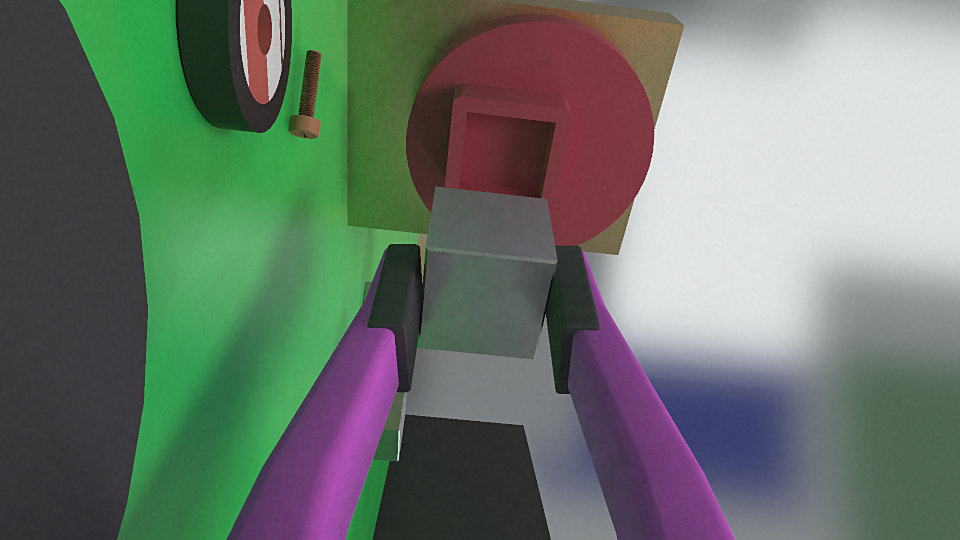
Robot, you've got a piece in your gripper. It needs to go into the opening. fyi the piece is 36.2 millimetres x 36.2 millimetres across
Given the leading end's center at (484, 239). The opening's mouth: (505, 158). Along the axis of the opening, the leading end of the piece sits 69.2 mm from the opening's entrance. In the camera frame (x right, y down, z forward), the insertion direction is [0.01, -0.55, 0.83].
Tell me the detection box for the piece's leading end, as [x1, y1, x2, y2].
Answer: [429, 187, 544, 286]
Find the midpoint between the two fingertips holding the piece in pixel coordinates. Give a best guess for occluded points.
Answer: (484, 276)
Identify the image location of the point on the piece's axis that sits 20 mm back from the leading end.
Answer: (484, 272)
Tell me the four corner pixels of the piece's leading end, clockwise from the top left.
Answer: (437, 187), (544, 199), (527, 286), (429, 276)
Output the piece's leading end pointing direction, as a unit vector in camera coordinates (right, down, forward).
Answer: [0.01, -0.55, 0.83]
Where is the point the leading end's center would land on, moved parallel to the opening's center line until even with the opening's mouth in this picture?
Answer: (485, 158)
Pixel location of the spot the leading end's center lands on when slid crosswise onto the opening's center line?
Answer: (510, 240)
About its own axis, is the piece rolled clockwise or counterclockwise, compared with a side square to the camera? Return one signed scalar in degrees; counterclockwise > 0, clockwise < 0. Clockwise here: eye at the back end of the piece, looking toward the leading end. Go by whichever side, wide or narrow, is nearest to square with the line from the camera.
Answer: -7
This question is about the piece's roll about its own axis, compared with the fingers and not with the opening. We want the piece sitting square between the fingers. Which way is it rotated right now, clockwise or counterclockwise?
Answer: Right now it's rotated clockwise, by 7°.
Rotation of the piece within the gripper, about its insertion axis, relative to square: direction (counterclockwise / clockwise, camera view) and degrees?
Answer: clockwise, 7°
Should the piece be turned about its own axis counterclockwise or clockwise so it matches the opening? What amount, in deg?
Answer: 0 degrees
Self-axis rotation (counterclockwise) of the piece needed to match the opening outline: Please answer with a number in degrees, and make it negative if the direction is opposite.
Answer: 0
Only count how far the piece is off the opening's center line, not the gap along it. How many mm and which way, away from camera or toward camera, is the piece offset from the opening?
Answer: 0.7 mm toward the camera.
